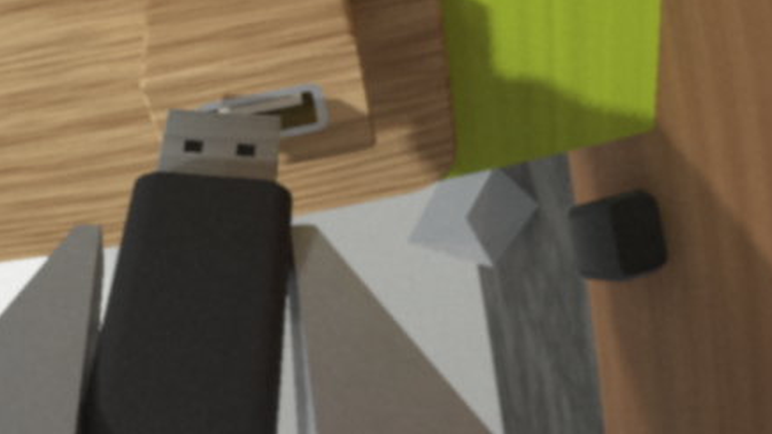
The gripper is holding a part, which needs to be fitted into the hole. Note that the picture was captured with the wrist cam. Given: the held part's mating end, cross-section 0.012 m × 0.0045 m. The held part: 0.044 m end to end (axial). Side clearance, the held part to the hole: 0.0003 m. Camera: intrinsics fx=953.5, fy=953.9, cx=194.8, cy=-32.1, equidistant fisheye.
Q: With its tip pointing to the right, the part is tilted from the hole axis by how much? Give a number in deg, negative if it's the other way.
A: 7

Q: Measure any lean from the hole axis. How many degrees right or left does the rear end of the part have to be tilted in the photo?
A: 7° right.

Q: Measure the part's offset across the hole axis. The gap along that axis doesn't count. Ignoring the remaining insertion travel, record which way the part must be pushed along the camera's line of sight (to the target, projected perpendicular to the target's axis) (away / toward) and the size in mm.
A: Away, 4.7 mm

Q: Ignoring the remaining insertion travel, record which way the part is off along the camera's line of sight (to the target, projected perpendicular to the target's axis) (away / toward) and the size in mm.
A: Toward, 4.7 mm

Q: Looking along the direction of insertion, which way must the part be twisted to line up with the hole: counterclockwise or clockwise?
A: counterclockwise

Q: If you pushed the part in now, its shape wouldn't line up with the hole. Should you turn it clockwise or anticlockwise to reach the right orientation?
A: Turn it anticlockwise.
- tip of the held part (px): (224, 126)
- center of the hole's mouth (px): (262, 117)
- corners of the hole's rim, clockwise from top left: (203, 111), (311, 89), (319, 122), (214, 143)
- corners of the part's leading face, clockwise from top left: (168, 106), (281, 114), (279, 145), (168, 137)
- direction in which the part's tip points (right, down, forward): [0.12, -0.54, 0.83]
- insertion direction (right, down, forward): [0.00, -0.52, 0.85]
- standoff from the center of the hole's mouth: 6.6 mm
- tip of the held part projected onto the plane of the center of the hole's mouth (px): (223, 87)
